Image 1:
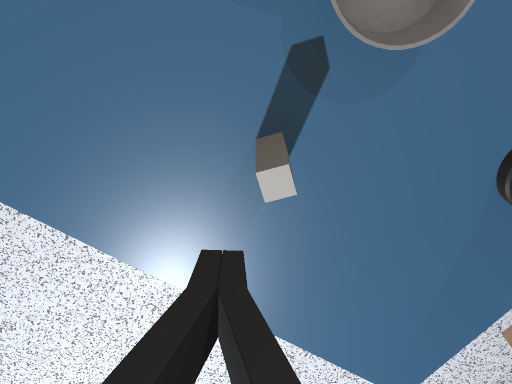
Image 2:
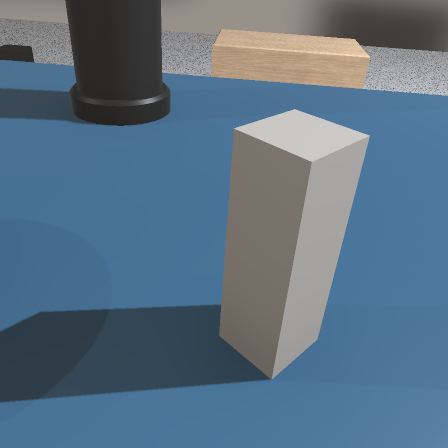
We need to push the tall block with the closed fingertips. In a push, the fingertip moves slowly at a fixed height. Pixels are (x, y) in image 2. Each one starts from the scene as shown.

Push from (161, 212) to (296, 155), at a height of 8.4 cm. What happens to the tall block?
It starts to tip over.

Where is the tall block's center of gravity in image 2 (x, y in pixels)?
(282, 251)

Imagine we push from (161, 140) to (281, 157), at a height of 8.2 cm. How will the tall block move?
It starts to tip over.
